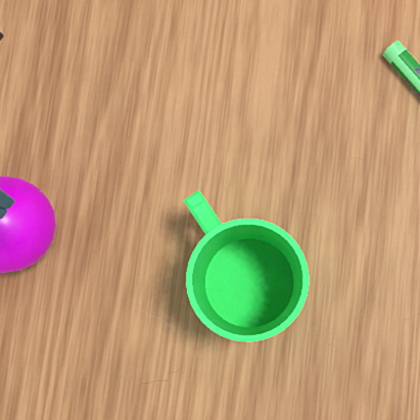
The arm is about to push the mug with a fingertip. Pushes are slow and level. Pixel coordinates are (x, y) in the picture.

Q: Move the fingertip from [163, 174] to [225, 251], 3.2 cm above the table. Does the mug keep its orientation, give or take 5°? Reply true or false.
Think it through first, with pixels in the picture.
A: In the picture, it goes mostly down.
The center of mass is at [243, 273].
The push's line passes through the center of mass.
Pushing down, through the center of mass, slides it with almost no turn.
Answer: true
